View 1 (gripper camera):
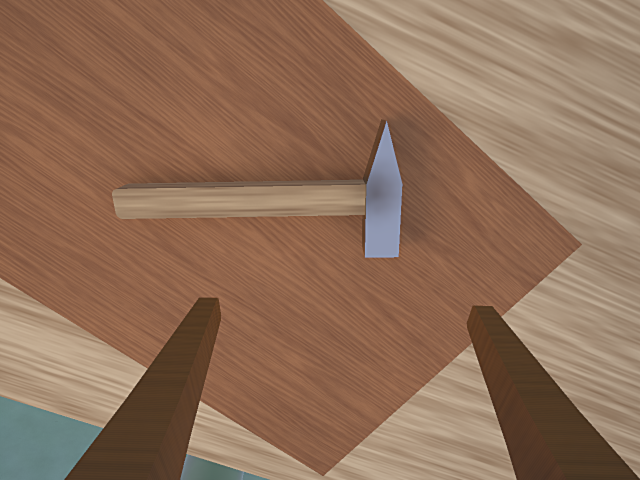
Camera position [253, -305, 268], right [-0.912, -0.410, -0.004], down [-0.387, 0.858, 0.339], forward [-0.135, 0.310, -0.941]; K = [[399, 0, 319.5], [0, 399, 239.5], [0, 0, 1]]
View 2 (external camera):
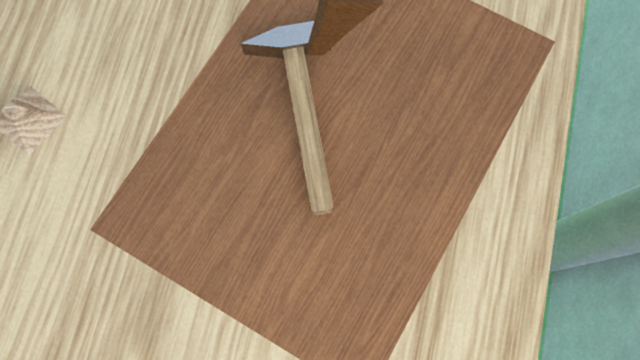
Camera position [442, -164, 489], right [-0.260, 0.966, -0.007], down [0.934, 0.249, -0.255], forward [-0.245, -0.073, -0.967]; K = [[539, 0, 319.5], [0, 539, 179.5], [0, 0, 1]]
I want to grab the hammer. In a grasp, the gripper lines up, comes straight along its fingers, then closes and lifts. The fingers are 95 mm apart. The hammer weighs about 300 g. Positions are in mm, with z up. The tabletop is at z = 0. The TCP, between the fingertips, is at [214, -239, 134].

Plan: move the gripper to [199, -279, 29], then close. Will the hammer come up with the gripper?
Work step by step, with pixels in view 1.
Open fingertips: [308, 175] and [465, 180]
Their height above the table: 29 mm
Way in: clear.
Between the pads: nothing. They close 5 mm short of it.
Answer: No

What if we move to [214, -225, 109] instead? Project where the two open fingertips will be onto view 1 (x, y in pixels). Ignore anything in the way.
[223, 303] and [434, 309]

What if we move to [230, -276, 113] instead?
[224, 187] and [464, 195]

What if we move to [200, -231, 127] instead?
[249, 324] and [481, 331]

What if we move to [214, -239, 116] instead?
[230, 285] and [454, 291]

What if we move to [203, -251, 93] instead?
[271, 250] and [472, 256]

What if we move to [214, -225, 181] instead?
[163, 429] and [503, 438]
